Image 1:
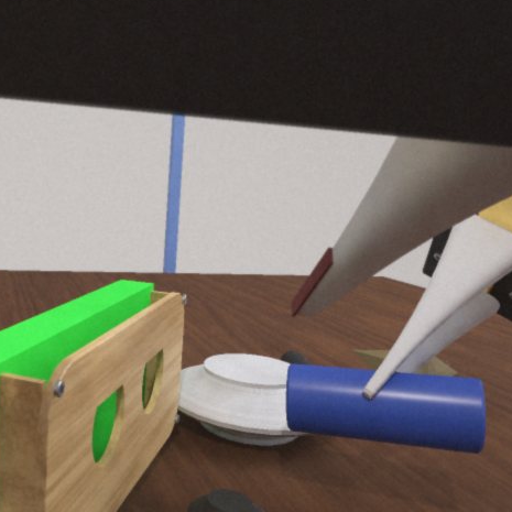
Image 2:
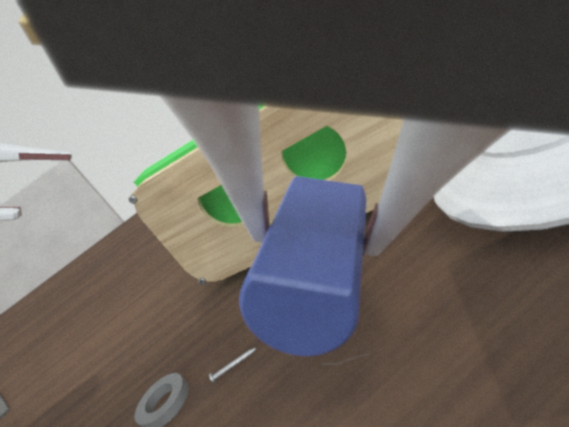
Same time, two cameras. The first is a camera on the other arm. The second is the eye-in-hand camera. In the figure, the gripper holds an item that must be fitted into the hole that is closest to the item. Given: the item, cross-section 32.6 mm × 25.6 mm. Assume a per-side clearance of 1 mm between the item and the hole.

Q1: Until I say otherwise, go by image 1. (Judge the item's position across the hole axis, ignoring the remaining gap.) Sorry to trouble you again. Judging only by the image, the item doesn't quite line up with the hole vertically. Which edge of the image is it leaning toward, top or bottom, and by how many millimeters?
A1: Top, 3.2 mm
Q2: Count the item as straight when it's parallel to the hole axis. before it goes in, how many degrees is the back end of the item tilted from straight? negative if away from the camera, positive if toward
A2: +3.0°
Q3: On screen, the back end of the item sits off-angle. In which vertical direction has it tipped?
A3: Up
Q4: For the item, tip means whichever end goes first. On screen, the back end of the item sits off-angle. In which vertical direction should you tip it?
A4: Down
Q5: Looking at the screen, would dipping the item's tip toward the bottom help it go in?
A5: No
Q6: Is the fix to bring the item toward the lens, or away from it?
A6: Toward the lens, 10.0 mm.
